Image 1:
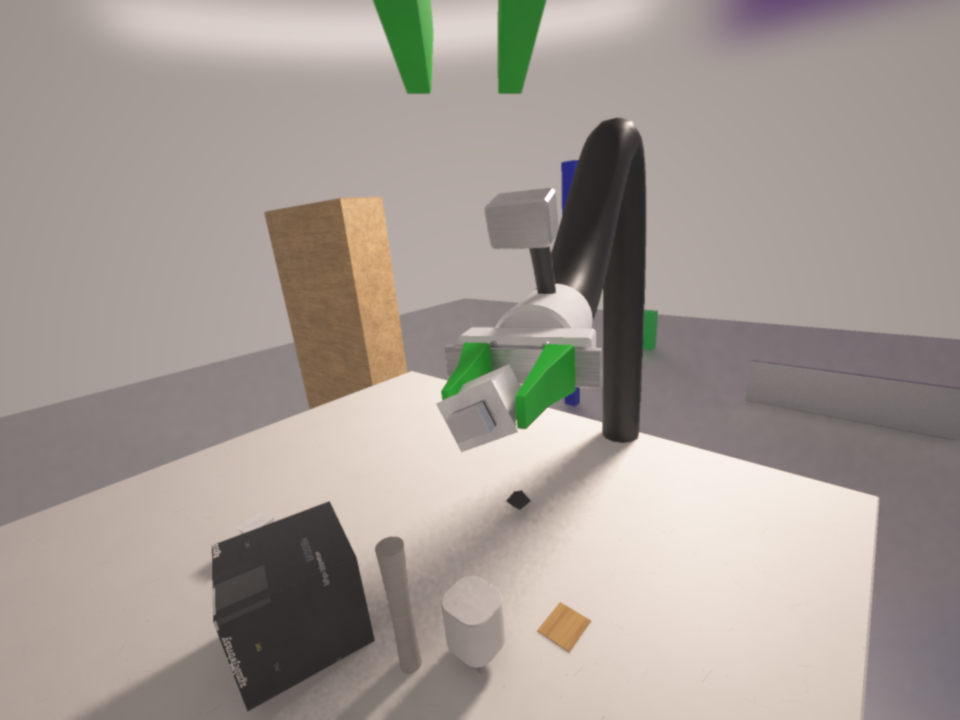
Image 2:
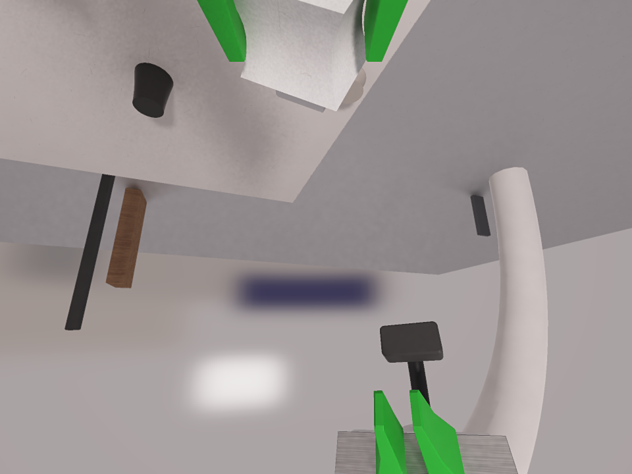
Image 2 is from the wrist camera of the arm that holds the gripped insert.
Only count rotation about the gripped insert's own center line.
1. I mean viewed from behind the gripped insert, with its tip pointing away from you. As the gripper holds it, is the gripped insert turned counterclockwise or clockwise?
Clockwise
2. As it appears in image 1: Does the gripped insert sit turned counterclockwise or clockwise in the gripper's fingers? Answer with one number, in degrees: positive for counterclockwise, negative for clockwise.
25
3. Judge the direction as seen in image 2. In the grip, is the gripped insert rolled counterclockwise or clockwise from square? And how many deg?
Clockwise, 25 degrees
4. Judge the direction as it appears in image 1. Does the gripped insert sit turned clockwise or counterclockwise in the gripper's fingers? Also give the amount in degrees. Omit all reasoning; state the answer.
Counterclockwise, 25 degrees
